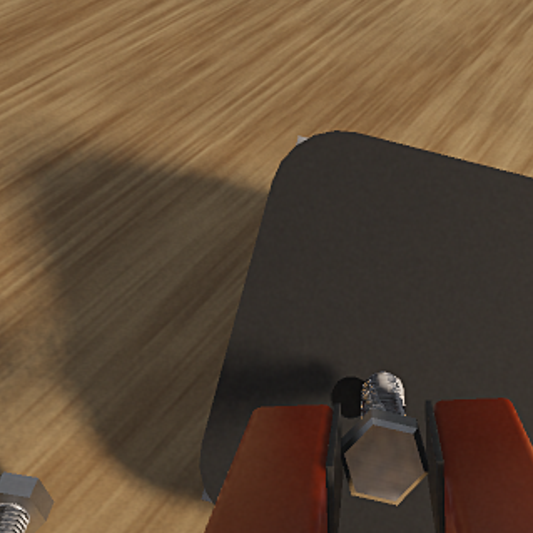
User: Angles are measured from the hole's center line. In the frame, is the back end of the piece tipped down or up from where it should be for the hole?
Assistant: down
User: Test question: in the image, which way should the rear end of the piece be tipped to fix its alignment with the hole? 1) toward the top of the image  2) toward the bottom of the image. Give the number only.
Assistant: 1
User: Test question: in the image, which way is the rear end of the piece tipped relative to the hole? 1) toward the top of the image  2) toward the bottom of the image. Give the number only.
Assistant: 2
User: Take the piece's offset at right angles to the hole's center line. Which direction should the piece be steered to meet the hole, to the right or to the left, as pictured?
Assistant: It should be steered to the left.
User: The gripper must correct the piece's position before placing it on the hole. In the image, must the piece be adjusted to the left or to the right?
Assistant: To the left
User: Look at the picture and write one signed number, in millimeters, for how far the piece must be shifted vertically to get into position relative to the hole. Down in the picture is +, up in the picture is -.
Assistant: +1.3 mm
